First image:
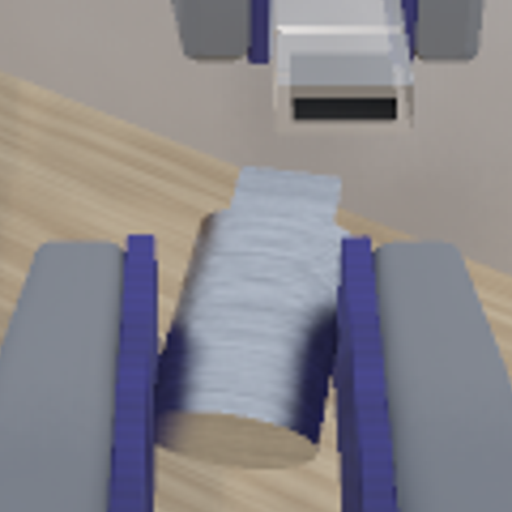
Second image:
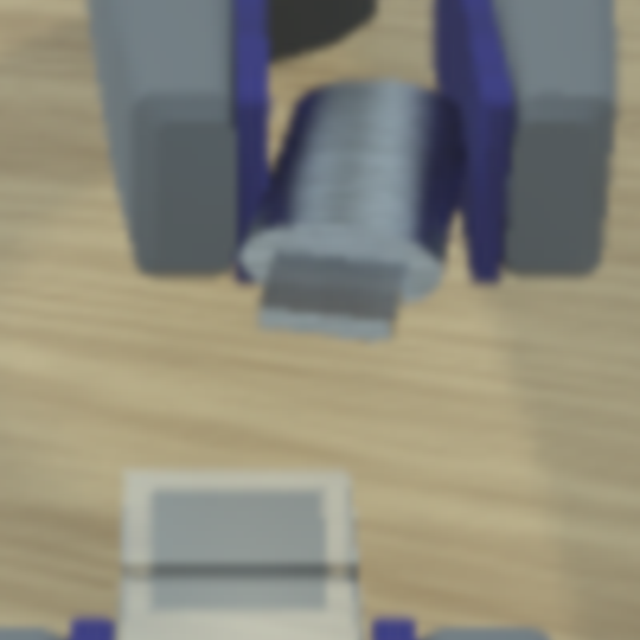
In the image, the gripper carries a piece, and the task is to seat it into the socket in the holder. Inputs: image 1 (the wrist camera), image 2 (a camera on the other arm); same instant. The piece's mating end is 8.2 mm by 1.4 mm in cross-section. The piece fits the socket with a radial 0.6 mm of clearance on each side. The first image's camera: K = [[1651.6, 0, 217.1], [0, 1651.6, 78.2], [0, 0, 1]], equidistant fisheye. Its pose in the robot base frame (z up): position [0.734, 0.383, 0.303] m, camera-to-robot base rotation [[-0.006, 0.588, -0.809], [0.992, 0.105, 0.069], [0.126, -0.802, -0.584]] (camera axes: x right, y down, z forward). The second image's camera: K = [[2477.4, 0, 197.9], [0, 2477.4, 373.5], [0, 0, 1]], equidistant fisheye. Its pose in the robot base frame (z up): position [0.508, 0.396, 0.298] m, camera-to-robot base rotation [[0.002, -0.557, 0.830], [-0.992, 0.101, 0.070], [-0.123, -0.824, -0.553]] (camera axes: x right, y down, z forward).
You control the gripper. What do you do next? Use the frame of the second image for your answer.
Swing the piece's back end 10° to the left and 3° nearer to the camera, pivoting on its tip. Move the piece 5 mm to the left and 3 mm further from the camera. Then push it straight in.
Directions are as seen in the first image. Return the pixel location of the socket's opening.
(344, 109)
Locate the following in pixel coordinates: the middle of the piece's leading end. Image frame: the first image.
(291, 177)
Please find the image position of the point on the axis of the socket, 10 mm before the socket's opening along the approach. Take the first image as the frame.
(351, 179)
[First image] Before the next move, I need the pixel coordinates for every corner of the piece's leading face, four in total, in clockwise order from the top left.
(244, 165), (338, 177), (338, 189), (244, 177)
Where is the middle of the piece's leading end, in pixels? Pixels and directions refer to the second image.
(324, 325)
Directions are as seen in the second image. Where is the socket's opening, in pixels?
(237, 508)
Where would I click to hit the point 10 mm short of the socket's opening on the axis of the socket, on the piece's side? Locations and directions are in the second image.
(235, 403)
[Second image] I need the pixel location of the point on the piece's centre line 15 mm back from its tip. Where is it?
(357, 207)
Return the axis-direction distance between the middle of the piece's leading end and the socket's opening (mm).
14
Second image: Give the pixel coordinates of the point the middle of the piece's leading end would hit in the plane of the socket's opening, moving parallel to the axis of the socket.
(335, 464)
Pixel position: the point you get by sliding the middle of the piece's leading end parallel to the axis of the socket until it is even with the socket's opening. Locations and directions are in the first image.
(286, 81)
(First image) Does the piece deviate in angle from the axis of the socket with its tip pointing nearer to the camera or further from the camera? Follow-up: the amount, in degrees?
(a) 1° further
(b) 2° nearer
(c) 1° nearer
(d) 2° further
b
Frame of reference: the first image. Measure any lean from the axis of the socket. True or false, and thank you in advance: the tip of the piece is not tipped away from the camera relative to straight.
True
